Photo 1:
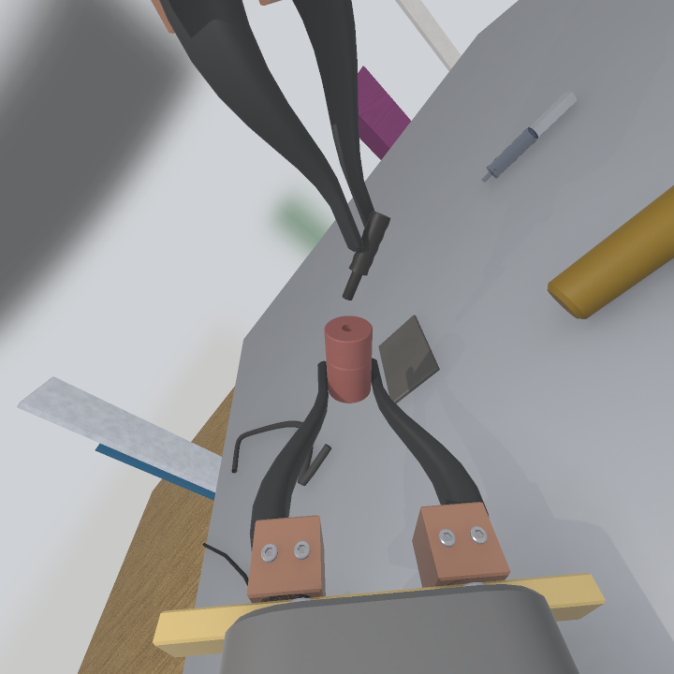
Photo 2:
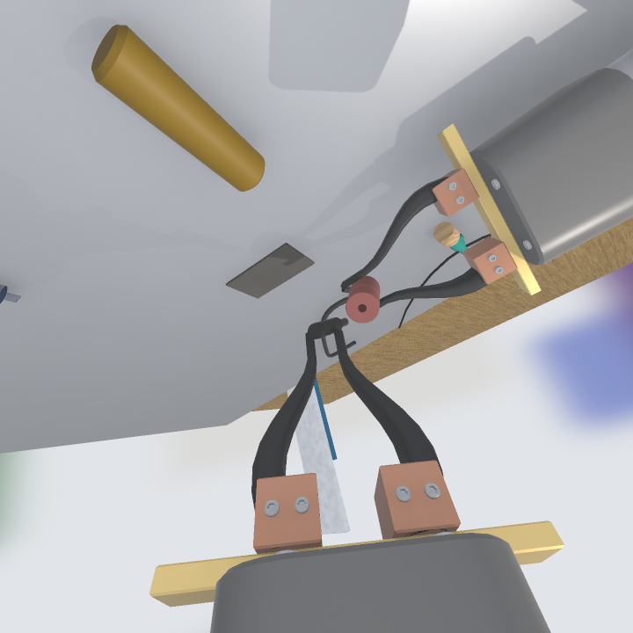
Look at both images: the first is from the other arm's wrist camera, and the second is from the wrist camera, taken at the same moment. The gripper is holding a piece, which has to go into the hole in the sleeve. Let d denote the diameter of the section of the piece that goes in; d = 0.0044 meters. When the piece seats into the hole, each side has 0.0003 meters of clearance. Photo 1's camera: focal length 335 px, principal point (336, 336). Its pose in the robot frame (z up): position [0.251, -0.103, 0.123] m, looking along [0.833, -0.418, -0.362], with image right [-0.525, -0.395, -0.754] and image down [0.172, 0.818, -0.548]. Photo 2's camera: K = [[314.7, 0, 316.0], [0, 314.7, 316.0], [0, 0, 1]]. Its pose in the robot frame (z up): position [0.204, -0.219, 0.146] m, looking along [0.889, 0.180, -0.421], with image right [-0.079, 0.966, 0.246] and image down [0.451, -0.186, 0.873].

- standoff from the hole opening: 8 mm
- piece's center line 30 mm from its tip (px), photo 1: (377, 224)

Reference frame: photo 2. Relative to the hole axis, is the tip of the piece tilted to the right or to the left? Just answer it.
right

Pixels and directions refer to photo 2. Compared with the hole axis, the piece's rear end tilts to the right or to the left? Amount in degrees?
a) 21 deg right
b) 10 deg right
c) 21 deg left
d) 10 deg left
c
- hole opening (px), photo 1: (348, 327)

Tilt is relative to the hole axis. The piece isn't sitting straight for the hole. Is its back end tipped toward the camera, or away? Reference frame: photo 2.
Toward

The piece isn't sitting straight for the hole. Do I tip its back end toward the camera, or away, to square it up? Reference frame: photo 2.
Away
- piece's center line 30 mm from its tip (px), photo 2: (318, 330)

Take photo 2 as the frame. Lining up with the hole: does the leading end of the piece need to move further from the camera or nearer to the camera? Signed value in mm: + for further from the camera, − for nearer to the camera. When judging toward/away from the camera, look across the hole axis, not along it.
-7

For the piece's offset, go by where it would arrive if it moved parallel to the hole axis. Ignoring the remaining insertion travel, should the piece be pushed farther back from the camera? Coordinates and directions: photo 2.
No.
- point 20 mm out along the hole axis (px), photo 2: (359, 323)
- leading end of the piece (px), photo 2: (345, 321)
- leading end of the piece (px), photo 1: (347, 298)
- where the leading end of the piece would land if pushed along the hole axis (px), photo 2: (346, 316)
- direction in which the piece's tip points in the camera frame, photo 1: [-0.35, 0.84, 0.41]
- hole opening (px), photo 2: (362, 308)
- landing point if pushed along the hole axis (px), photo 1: (347, 314)
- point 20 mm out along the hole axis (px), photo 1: (347, 280)
